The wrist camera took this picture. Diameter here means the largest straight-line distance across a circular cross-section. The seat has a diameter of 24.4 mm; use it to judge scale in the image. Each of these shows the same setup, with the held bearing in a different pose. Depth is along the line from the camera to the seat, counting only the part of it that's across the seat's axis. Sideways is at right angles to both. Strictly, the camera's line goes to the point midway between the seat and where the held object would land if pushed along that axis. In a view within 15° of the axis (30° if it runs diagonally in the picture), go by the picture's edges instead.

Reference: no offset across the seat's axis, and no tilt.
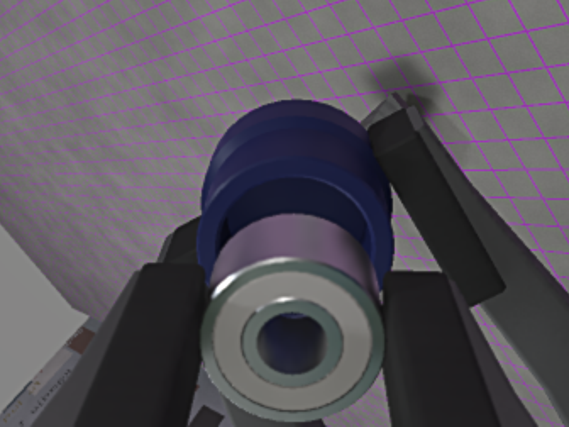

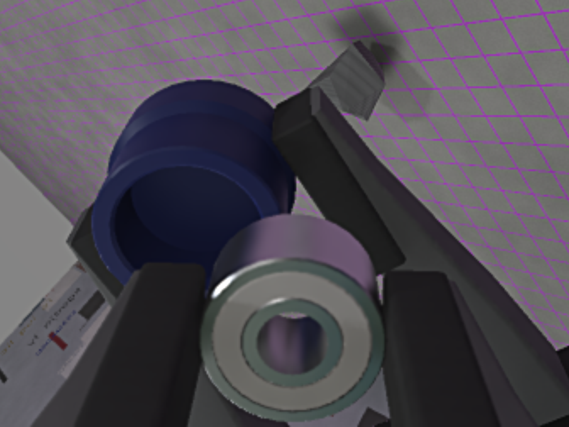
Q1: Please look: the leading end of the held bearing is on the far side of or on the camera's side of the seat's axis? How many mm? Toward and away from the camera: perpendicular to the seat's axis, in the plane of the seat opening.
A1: camera's side, 2.8 mm
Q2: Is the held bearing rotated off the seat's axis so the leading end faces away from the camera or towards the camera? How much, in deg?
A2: away, 7°
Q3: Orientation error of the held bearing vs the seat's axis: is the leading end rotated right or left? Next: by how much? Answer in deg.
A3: right, 1°
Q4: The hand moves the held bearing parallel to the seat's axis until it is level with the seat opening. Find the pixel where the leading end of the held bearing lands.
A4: (295, 234)

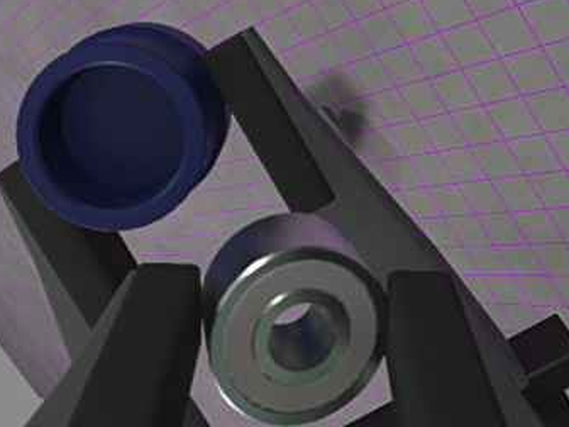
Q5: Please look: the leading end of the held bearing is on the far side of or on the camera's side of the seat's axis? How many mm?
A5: far side, 4.5 mm
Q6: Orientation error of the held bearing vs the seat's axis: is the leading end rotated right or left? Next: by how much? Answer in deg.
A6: left, 14°
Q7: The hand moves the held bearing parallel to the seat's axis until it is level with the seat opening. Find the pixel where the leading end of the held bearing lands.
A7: (286, 250)

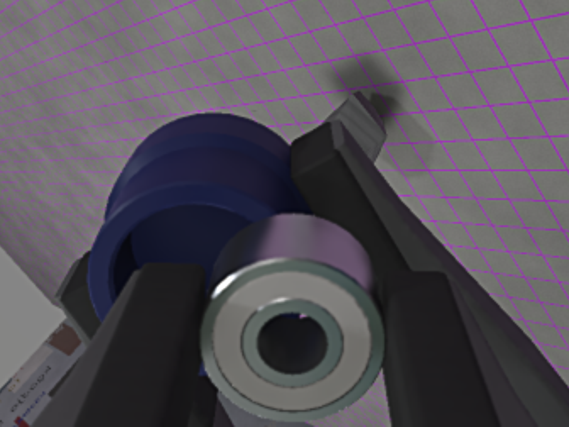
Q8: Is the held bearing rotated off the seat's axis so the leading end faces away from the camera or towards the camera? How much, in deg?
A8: away, 1°
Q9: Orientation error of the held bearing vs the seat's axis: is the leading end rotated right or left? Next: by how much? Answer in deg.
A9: right, 1°
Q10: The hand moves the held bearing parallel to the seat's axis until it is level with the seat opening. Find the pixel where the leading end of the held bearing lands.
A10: (293, 288)

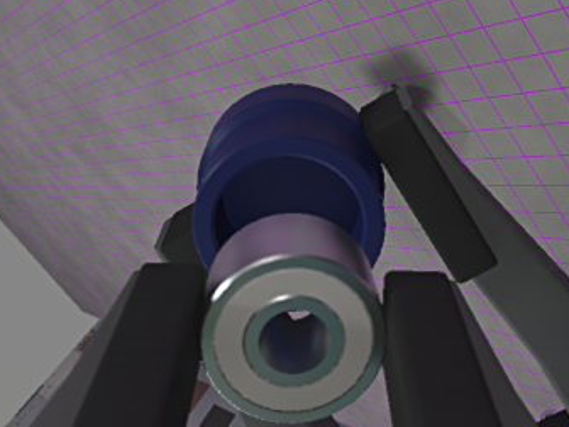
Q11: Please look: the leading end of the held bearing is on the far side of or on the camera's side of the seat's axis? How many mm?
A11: far side, 2.3 mm
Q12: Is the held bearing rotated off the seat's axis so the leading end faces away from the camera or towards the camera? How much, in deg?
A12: away, 2°
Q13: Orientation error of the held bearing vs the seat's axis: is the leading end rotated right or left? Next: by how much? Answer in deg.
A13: left, 4°
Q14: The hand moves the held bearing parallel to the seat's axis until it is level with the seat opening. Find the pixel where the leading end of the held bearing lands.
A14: (292, 240)

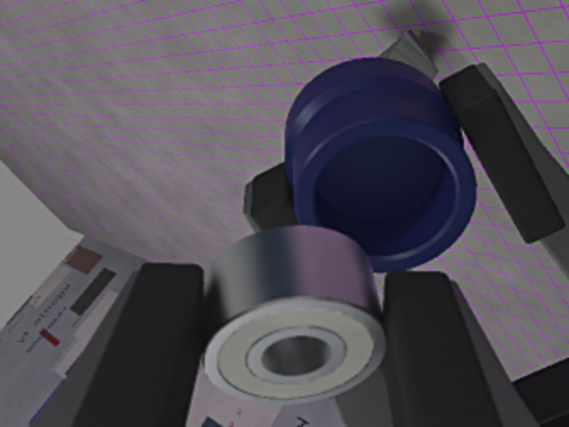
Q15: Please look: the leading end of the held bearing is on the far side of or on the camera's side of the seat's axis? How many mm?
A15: camera's side, 2.5 mm
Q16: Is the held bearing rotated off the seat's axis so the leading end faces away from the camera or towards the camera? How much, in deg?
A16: towards, 13°
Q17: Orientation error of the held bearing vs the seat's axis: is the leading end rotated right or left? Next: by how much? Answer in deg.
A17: left, 2°
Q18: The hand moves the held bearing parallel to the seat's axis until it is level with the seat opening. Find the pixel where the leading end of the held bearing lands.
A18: (287, 201)

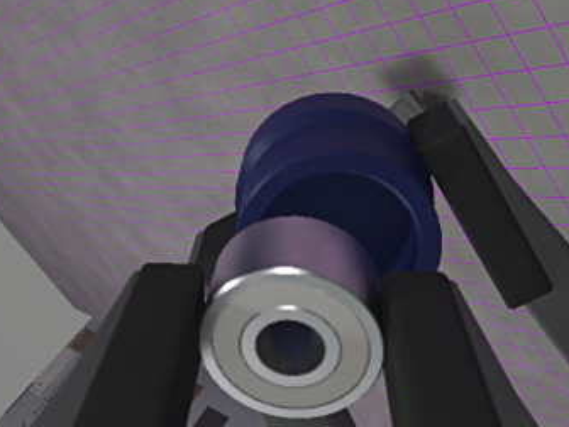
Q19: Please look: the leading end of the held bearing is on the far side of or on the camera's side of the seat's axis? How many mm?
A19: far side, 2.0 mm
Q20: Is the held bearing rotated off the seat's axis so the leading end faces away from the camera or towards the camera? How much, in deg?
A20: towards, 6°
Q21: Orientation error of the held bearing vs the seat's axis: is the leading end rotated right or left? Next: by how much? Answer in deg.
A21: right, 4°
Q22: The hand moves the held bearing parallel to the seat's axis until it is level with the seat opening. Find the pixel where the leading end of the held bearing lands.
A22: (297, 260)

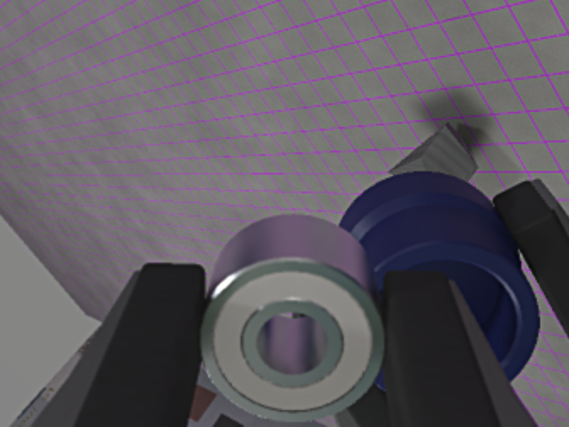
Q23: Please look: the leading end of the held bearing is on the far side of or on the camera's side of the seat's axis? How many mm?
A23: camera's side, 18.9 mm
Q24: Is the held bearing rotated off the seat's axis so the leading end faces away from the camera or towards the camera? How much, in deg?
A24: 0°
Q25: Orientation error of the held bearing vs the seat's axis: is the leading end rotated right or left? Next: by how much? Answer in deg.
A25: 0°
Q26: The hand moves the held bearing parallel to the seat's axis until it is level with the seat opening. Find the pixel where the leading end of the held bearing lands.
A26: (295, 244)
